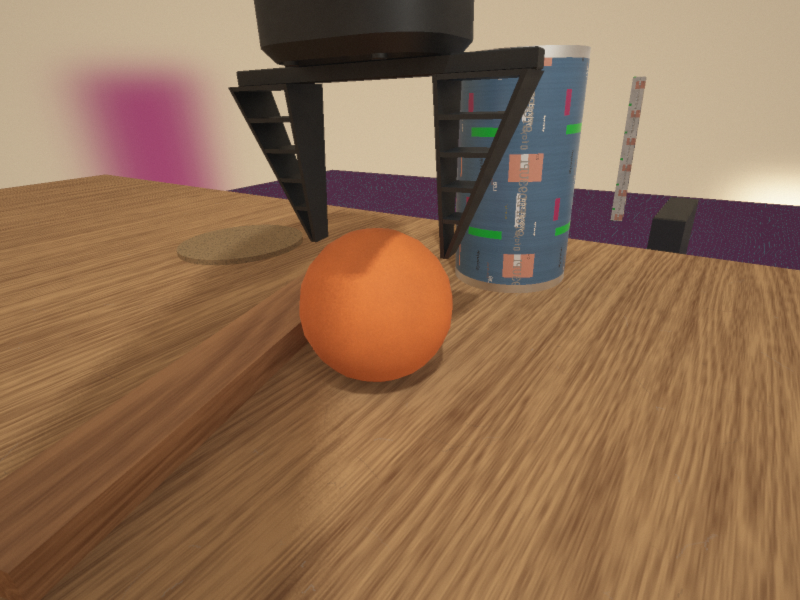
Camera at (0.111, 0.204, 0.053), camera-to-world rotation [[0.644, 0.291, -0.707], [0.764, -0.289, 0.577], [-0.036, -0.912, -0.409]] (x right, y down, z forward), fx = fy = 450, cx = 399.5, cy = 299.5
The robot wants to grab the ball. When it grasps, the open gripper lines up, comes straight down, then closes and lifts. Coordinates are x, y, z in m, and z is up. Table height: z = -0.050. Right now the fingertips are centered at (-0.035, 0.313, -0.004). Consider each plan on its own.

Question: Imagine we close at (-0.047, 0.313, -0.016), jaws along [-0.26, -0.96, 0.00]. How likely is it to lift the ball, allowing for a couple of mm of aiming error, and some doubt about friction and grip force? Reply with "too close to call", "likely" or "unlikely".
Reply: unlikely

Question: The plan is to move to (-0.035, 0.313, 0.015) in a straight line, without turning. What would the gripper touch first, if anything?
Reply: Nothing

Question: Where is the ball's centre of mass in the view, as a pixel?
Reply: (376, 304)

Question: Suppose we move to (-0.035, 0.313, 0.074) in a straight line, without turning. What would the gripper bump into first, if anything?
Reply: Nothing
